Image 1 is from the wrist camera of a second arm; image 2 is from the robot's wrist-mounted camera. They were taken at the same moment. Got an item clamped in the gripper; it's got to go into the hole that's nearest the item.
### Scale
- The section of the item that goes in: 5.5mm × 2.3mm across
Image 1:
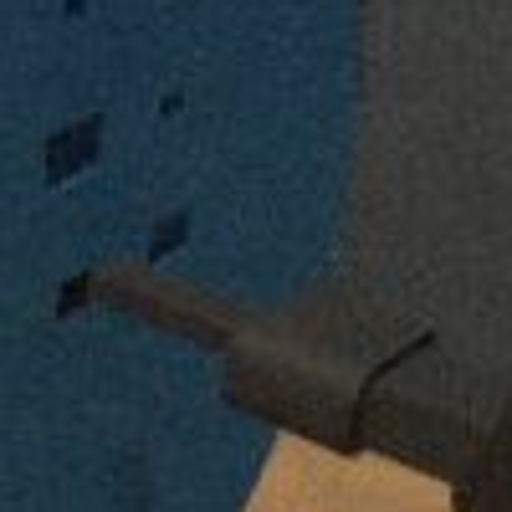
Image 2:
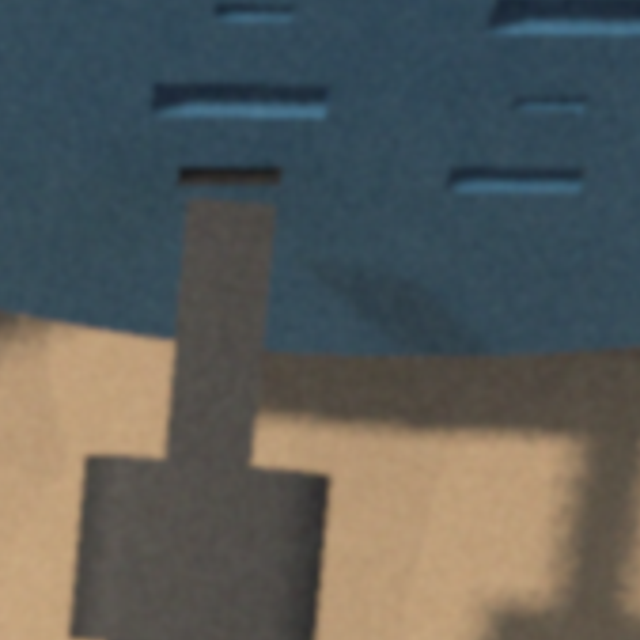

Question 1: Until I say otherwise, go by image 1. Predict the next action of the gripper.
Tilt the item's tail end 10.7° up in the image, pivoting on its tip. Move the item 2 mm down in the image and 1 mm away from the camera. Then guide it straight in.
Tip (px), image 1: [103, 277]
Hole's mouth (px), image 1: [76, 294]
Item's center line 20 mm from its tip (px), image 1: [305, 359]
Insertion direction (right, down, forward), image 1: [-0.89, -0.14, 0.44]
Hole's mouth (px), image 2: [229, 175]
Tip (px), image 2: [231, 204]
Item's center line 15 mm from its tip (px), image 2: [209, 442]
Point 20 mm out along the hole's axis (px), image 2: [224, 480]
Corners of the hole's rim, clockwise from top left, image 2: [182, 166], [279, 168], [276, 184], [180, 183]
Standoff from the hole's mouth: 3 mm
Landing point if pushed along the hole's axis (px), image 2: [232, 164]
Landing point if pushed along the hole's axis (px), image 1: [76, 272]
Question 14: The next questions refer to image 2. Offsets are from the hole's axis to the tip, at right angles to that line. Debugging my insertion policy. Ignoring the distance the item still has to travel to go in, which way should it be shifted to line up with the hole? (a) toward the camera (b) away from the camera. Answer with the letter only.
b
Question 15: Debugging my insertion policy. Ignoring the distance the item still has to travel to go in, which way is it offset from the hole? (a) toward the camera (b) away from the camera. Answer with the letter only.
a
